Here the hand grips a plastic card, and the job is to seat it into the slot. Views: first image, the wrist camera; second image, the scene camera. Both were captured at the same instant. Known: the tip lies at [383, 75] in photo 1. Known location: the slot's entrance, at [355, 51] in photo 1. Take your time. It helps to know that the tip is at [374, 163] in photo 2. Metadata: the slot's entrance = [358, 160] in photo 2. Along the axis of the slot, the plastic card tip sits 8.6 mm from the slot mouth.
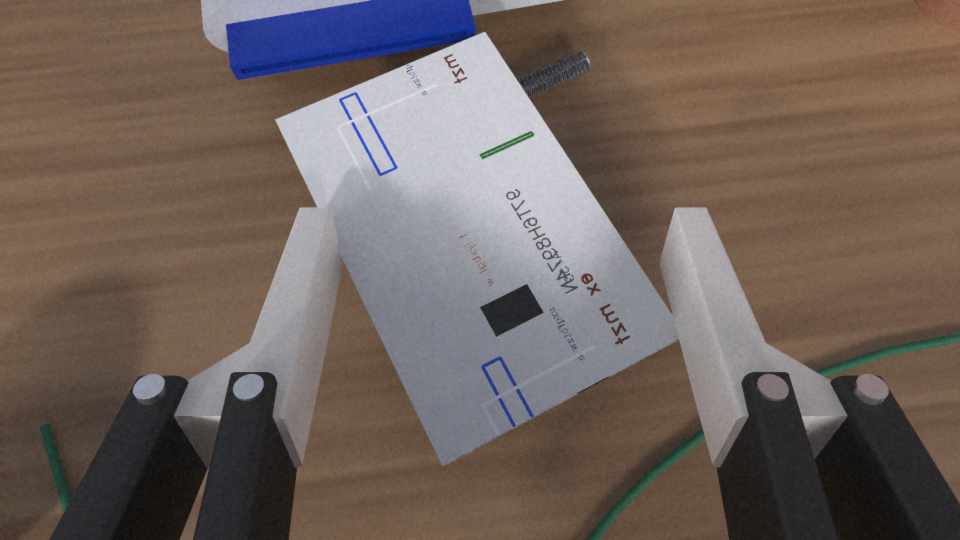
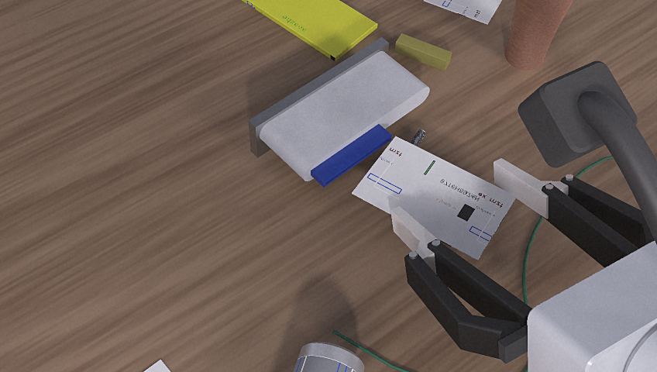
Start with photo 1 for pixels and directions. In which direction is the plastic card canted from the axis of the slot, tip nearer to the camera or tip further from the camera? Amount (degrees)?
further, 1°
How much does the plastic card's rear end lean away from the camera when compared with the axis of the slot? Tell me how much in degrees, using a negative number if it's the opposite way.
-1
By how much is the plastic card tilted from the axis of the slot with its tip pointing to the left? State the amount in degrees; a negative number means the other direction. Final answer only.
16
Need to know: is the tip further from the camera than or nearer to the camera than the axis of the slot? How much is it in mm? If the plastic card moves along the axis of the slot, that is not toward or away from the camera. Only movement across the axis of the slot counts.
nearer, 0.9 mm
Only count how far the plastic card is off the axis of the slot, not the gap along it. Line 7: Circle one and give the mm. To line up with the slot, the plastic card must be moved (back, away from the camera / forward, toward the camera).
Back, away from the camera, 0.9 mm
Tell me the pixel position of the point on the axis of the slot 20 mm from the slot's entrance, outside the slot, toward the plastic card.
[368, 121]
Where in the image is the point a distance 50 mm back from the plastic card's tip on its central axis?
[481, 247]
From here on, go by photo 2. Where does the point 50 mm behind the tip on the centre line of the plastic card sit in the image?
[444, 200]
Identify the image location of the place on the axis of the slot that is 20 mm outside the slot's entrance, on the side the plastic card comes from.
[380, 180]
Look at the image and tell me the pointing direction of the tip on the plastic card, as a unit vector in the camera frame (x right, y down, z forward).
[-0.84, -0.45, 0.29]
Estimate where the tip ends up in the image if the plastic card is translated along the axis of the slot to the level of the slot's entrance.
[364, 155]
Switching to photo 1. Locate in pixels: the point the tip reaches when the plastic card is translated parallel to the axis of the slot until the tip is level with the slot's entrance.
[377, 46]
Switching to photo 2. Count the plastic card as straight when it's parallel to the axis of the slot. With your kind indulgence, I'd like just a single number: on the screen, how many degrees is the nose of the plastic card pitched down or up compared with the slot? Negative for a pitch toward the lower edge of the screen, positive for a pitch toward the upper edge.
-14°
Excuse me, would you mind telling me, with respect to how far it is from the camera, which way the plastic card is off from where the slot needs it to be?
Too far from the camera
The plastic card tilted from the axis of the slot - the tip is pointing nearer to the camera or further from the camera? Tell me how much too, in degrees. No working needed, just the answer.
nearer, 7°
